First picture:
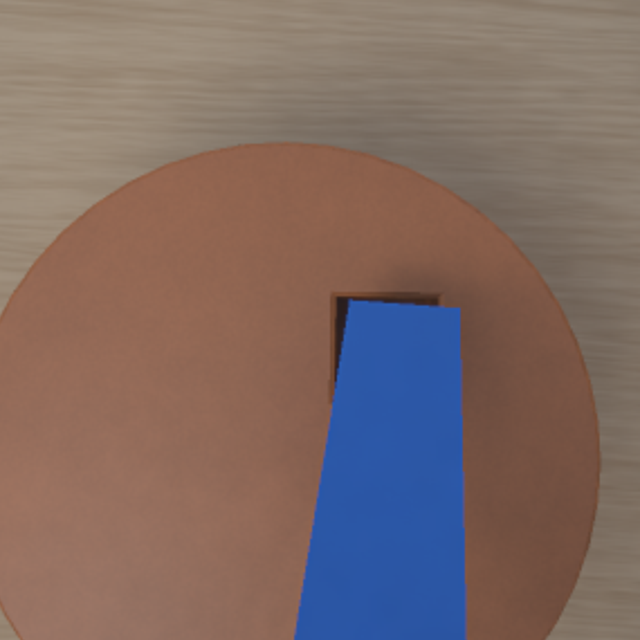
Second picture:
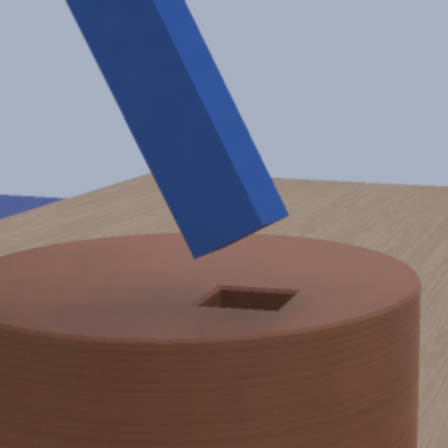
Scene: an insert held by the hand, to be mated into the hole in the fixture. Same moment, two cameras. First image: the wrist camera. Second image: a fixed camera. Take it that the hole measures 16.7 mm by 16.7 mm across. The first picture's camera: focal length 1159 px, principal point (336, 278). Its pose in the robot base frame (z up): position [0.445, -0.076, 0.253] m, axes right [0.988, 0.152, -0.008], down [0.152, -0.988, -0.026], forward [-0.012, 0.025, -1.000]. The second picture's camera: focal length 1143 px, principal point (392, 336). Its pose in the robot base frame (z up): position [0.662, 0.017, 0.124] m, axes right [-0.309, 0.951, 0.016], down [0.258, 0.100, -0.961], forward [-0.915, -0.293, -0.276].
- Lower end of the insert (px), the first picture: (401, 351)
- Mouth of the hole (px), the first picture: (386, 348)
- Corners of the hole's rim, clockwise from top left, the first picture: (335, 296), (439, 297), (437, 401), (334, 400)
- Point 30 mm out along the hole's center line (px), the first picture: (394, 356)
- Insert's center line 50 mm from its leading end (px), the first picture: (385, 575)
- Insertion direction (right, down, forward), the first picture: [0.01, 0.03, 1.00]
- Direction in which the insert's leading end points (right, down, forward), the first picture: [0.09, -0.44, 0.89]
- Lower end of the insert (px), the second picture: (242, 236)
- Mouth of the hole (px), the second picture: (246, 297)
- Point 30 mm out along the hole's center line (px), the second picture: (243, 151)
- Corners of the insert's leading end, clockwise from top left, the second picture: (194, 259), (262, 225), (289, 215), (224, 247)
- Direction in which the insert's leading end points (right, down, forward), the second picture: [0.43, 0.90, 0.10]
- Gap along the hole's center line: 13.0 mm
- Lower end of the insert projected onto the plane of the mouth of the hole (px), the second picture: (244, 299)
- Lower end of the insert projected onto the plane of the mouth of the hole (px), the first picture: (397, 348)

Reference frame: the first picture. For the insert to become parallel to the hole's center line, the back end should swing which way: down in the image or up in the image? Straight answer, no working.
Up

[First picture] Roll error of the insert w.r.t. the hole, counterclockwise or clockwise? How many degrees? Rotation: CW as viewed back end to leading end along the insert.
Clockwise, 2.7°

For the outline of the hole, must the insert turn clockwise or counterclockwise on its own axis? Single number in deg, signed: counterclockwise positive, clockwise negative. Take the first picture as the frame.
2.7

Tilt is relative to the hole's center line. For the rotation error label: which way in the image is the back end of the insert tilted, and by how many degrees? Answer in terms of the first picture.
Left, 4.5°

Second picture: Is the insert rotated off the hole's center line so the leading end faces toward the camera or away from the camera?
Toward

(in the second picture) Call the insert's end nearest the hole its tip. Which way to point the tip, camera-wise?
Away from the camera.
